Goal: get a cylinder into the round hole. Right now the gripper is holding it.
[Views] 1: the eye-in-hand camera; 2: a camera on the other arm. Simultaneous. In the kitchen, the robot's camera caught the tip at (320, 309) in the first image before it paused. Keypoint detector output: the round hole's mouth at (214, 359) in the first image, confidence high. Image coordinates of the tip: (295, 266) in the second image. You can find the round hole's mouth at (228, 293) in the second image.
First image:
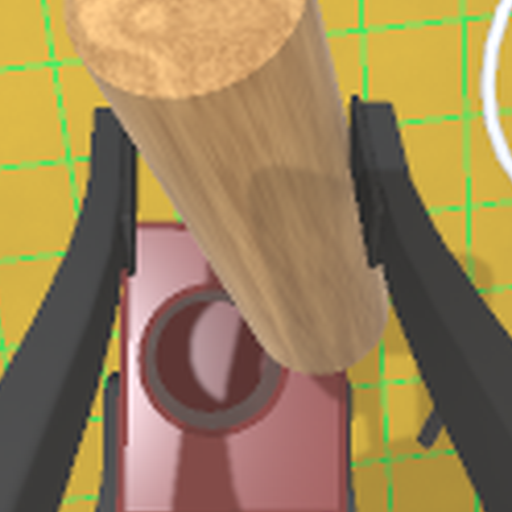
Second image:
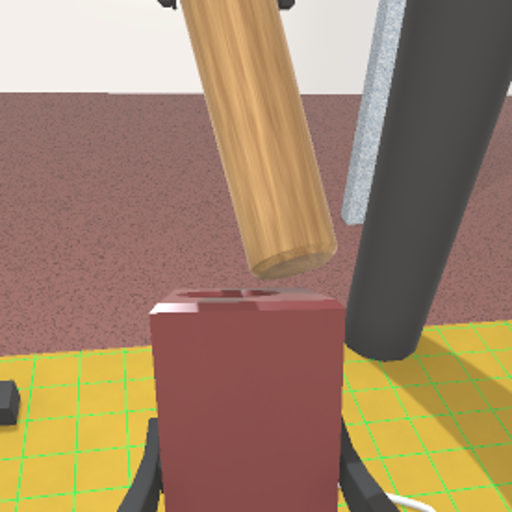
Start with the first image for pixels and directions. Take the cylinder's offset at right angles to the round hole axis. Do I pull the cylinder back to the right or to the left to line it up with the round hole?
left
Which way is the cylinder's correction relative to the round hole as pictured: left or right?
Left
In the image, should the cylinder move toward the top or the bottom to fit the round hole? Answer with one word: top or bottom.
bottom
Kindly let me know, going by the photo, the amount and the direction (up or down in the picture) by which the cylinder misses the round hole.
Up, 9.7 mm
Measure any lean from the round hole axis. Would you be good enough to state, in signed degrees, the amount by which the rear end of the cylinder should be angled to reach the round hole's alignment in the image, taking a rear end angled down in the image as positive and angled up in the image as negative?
+16°
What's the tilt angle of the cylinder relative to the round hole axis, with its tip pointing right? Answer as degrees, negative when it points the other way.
13
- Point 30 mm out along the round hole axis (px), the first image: (216, 361)
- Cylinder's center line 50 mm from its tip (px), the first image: (280, 213)
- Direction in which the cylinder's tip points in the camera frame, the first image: [0.17, 0.40, 0.90]
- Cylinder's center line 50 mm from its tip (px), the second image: (252, 98)
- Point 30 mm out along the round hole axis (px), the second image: (224, 176)
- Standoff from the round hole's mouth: 6.7 mm
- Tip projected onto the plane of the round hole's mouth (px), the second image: (295, 290)
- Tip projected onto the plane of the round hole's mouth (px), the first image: (317, 310)
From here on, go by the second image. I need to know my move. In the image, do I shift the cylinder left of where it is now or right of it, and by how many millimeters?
Left of it, 19.7 mm
